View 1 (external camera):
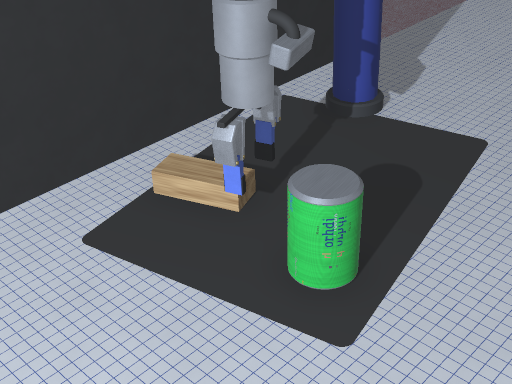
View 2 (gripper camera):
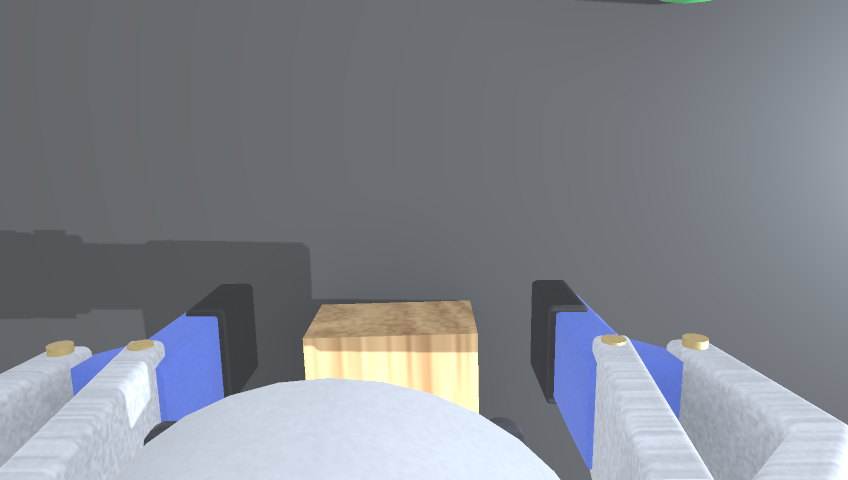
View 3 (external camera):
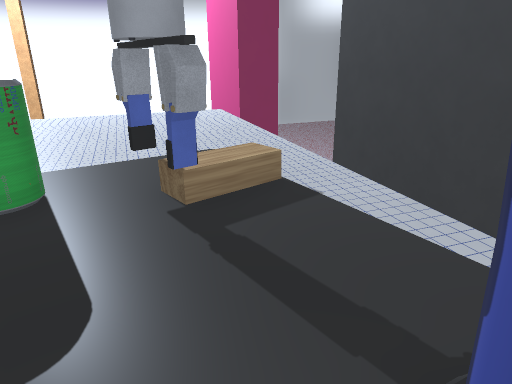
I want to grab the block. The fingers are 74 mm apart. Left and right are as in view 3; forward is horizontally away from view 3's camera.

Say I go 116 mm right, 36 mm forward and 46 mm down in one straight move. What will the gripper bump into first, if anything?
The block
